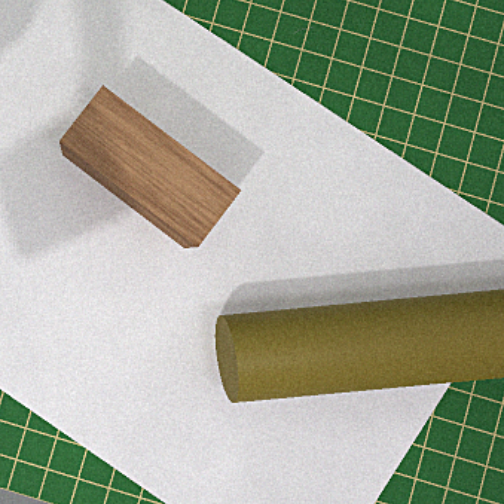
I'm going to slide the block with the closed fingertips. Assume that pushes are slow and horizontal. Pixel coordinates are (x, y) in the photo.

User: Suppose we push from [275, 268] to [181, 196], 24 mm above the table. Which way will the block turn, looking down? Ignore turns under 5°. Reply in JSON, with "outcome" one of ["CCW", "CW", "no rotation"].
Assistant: {"outcome": "no rotation"}
